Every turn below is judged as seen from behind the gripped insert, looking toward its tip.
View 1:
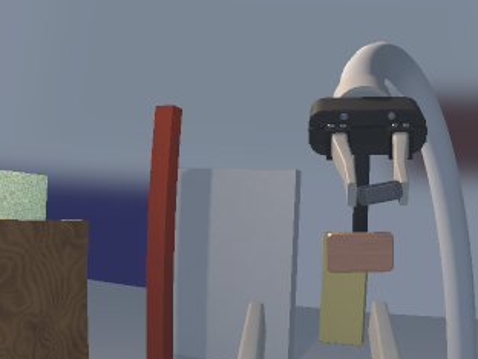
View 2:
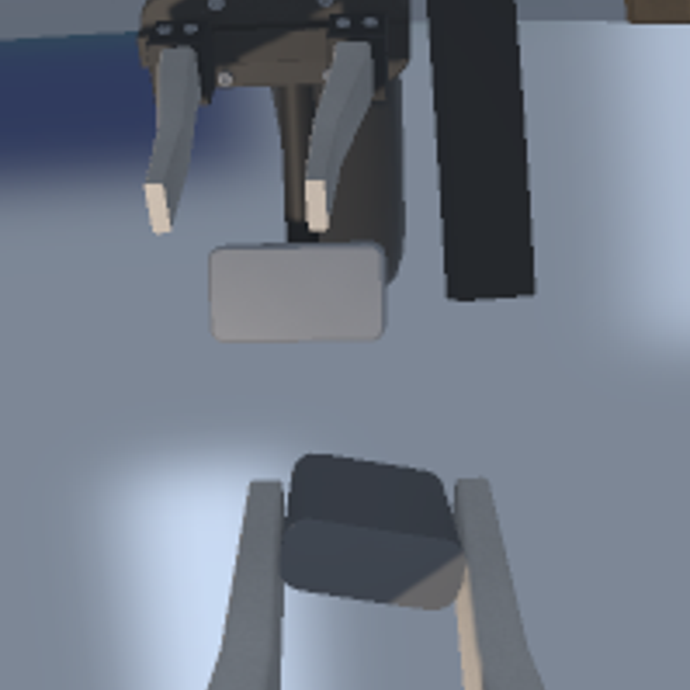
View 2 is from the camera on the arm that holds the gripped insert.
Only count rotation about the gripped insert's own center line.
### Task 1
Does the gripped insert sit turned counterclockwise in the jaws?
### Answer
No

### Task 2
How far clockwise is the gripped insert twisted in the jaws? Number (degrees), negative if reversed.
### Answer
10
